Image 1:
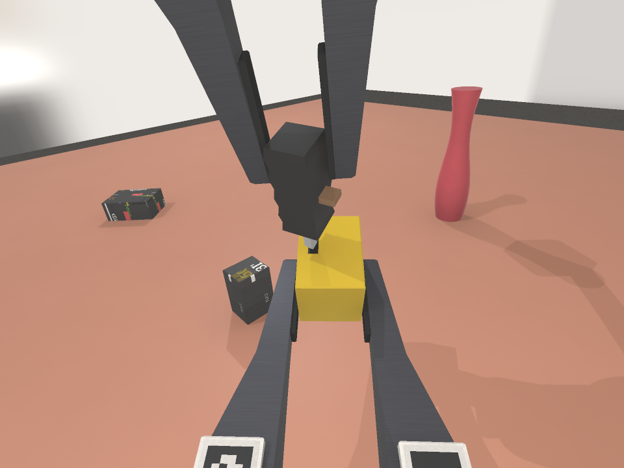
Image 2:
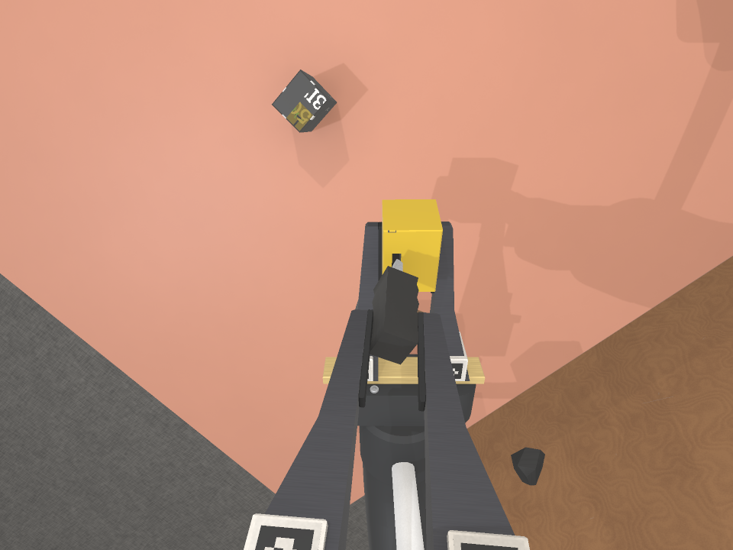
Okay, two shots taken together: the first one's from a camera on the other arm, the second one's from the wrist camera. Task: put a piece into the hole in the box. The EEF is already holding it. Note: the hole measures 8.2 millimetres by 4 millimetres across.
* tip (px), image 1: (313, 245)
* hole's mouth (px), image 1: (313, 245)
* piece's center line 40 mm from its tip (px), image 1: (299, 165)
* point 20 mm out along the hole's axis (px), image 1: (311, 210)
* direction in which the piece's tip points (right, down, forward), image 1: [0.11, 0.64, 0.76]
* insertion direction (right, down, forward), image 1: [0.04, 0.65, 0.76]
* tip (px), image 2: (396, 261)
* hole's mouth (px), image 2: (396, 260)
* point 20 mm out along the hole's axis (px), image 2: (398, 290)
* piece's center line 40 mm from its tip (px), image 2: (393, 328)
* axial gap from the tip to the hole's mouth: 0.2 mm
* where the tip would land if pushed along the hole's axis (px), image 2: (396, 261)
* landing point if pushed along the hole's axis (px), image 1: (313, 246)
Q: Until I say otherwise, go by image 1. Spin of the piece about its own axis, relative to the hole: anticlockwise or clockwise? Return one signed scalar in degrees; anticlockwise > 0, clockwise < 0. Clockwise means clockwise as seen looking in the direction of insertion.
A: -24
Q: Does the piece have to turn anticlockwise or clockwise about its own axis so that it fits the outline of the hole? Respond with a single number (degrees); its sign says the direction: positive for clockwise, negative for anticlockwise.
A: -24
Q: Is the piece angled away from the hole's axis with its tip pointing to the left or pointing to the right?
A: right
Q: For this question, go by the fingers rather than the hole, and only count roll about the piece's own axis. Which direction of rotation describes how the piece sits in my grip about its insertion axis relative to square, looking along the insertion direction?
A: Clockwise
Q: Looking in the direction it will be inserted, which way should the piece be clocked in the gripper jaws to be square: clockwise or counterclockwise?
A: Counterclockwise
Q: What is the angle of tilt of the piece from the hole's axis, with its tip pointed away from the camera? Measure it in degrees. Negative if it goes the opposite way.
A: 0
